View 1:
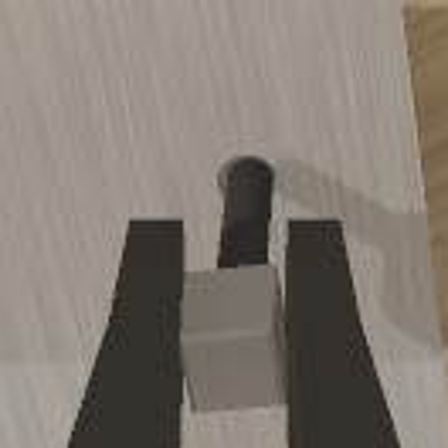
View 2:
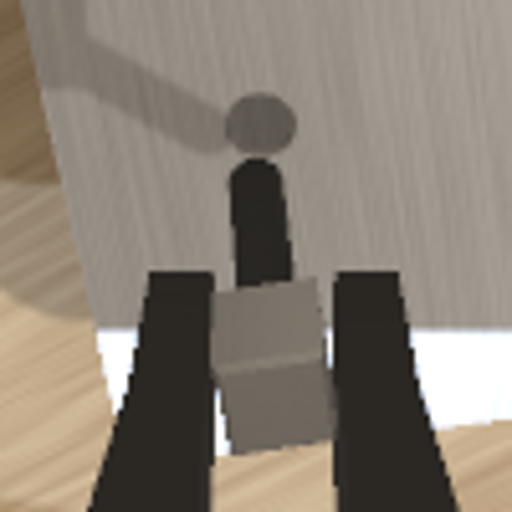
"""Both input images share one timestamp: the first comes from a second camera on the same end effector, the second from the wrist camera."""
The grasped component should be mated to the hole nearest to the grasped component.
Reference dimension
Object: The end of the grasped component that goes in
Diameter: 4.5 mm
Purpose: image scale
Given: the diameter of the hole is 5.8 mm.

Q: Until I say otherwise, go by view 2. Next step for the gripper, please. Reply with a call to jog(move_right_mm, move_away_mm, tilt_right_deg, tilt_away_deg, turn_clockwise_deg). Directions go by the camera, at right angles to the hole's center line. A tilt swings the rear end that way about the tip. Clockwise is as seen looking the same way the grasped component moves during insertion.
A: jog(0.3, -2.9, -3, 0, 0)
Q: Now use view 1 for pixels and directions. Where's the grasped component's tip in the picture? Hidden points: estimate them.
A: [251, 175]
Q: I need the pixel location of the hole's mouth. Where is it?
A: [247, 182]
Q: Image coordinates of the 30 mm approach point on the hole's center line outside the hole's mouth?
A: [248, 365]
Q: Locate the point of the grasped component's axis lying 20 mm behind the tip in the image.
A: [239, 293]
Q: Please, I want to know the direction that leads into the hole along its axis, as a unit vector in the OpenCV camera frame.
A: [-0.02, -0.45, 0.89]
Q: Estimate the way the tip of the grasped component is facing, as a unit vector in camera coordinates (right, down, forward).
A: [0.04, -0.44, 0.89]
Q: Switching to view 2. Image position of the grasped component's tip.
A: [255, 179]
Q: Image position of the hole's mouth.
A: [259, 126]
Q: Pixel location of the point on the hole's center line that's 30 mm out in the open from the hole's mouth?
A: [256, 329]
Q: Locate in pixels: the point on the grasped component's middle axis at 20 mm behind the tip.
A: [268, 315]
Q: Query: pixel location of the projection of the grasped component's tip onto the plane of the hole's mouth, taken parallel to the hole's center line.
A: [256, 157]
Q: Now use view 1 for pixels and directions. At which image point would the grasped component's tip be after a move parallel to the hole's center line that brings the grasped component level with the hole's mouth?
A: [250, 156]
